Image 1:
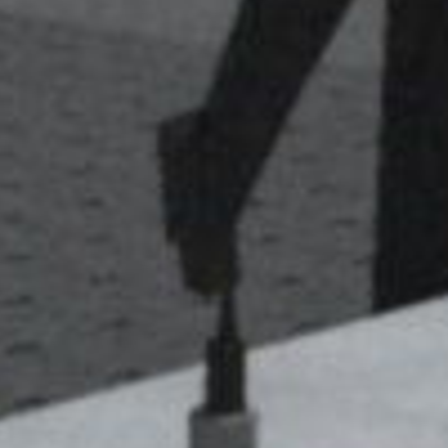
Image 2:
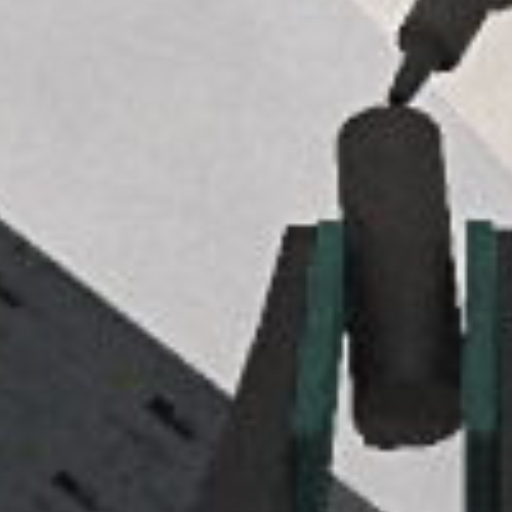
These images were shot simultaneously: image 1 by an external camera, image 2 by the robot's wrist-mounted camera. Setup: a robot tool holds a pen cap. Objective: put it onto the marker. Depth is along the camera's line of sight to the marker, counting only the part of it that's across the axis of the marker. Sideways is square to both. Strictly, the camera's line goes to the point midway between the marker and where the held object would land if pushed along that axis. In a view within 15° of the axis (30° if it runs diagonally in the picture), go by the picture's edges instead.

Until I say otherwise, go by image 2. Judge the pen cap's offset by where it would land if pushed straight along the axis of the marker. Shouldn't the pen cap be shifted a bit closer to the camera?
Yes

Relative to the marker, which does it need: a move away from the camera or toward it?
toward

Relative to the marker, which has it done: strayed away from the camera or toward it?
away

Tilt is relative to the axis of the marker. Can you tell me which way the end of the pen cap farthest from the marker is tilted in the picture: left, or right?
Right

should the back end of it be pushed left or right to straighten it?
left
